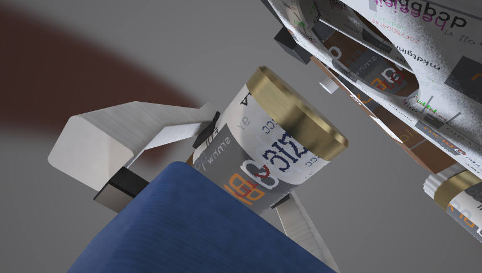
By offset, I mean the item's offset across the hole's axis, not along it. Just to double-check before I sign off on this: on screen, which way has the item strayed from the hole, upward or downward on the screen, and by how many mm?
Downward, 3 mm

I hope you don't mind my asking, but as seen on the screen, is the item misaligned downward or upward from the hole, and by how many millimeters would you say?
Downward, 3 mm

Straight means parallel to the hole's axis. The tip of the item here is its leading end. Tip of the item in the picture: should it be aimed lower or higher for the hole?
lower

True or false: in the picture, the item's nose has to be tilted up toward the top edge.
False
